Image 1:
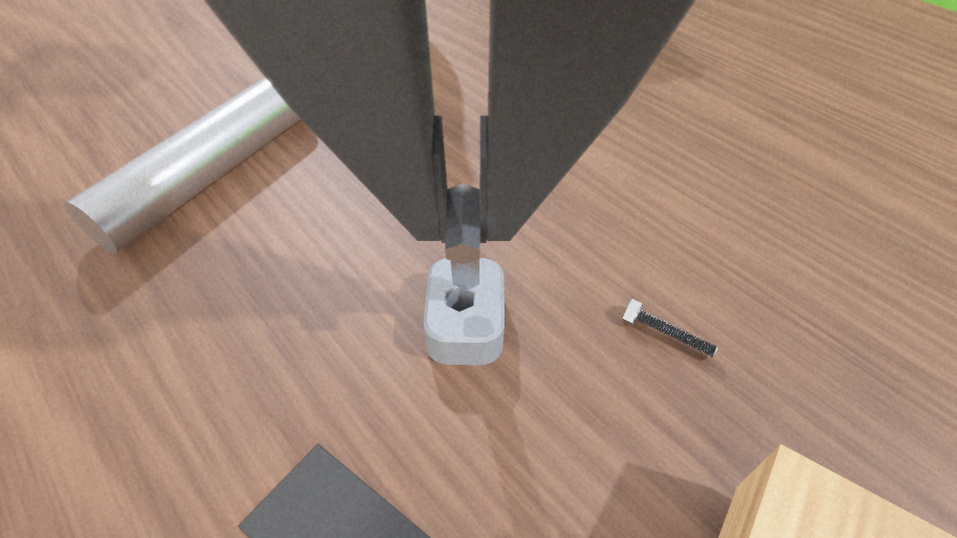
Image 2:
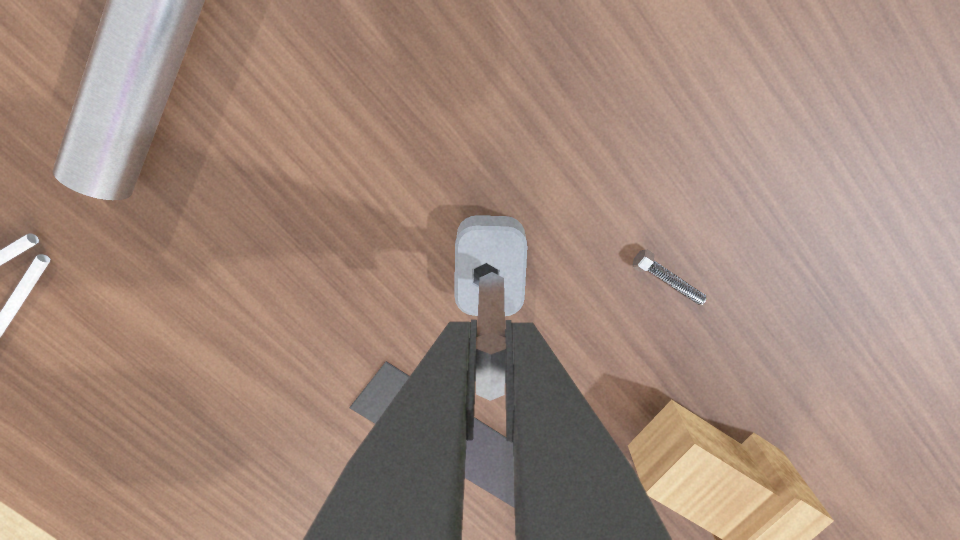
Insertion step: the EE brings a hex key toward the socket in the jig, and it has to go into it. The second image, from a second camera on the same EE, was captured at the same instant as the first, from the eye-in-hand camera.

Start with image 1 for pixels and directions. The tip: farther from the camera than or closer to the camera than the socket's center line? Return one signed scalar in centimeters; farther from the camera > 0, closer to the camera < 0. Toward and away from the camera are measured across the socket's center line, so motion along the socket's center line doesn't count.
0.10
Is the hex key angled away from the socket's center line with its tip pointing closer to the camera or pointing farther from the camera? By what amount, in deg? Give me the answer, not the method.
12° farther
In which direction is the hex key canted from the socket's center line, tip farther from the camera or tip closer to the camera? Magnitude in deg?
12° farther
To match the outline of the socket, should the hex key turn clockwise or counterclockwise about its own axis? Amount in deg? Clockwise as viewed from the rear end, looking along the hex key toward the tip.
1° clockwise
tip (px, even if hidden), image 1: [466, 278]
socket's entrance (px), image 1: [459, 298]
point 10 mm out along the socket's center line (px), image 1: [459, 274]
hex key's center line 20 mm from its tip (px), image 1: [464, 237]
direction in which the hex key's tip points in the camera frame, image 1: [0.00, 0.48, 0.88]
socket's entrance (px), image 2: [485, 276]
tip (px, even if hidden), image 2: [491, 282]
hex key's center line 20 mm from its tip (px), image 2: [491, 326]
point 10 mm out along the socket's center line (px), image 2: [485, 289]
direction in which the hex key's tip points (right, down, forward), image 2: [0.02, -0.54, 0.84]
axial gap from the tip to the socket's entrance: 0.72 cm
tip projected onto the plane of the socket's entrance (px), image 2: [491, 273]
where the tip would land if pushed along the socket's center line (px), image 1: [466, 295]
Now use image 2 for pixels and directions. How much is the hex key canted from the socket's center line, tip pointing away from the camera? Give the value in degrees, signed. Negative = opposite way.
-12
